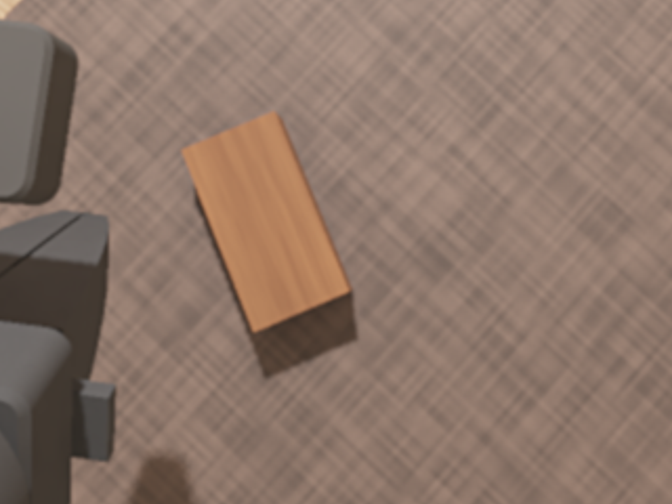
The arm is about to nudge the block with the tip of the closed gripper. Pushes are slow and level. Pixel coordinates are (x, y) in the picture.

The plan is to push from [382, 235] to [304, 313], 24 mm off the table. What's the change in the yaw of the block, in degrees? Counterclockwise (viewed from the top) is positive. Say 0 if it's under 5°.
-32
